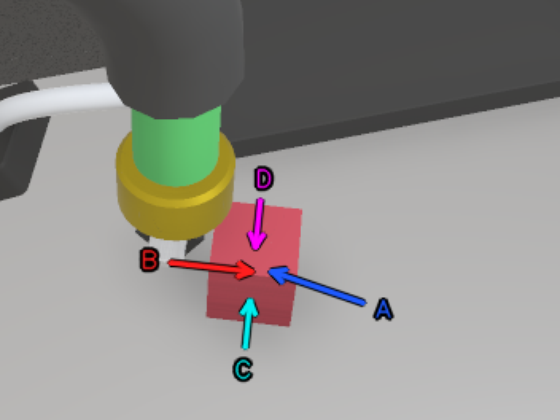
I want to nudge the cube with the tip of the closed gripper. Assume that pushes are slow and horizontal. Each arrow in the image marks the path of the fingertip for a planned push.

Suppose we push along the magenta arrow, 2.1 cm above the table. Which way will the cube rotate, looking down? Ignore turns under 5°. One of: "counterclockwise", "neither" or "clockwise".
neither
